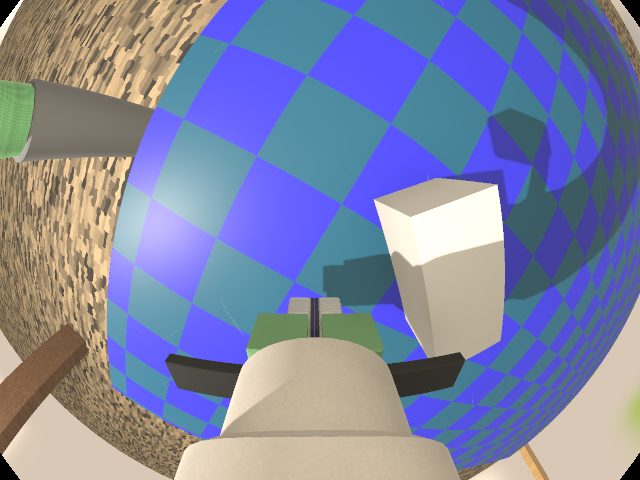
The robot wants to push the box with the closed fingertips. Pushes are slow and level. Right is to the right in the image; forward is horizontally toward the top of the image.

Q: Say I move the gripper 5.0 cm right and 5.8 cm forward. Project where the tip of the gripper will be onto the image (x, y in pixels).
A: (415, 207)

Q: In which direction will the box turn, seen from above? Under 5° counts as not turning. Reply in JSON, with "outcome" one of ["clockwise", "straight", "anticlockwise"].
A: {"outcome": "clockwise"}

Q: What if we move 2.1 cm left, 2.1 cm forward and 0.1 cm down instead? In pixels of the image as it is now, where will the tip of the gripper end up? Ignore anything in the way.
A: (273, 277)

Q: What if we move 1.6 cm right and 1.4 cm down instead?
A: (340, 300)

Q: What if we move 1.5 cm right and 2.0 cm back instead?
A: (341, 340)

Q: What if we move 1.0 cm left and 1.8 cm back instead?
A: (297, 338)
